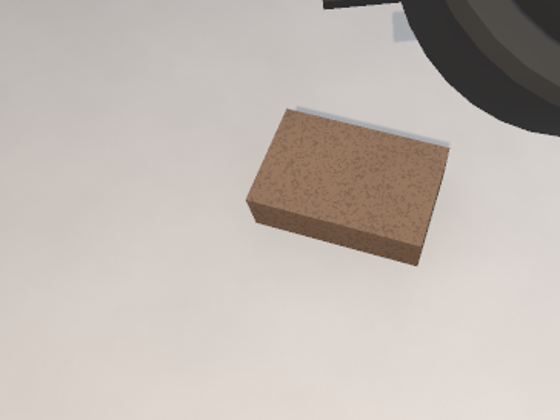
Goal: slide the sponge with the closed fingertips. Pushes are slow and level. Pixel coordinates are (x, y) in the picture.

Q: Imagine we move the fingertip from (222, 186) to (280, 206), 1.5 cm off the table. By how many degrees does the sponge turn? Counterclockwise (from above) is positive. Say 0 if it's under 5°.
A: 16
